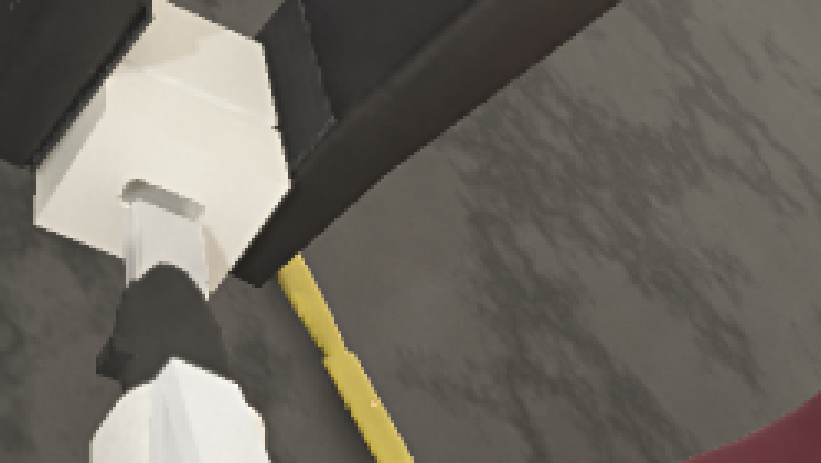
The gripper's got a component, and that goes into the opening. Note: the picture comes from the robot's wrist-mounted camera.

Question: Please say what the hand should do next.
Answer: It's lined up and straight, so guide it straight in.
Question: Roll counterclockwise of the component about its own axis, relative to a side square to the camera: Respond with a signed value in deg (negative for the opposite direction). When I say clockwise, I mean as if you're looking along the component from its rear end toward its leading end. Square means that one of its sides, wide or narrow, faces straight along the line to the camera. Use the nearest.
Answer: -31.7
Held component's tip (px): x=163, y=221
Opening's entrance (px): x=162, y=205
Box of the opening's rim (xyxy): [117, 178, 206, 230]
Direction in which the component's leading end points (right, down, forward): [-0.06, -0.49, 0.87]
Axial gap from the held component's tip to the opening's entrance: 2 mm
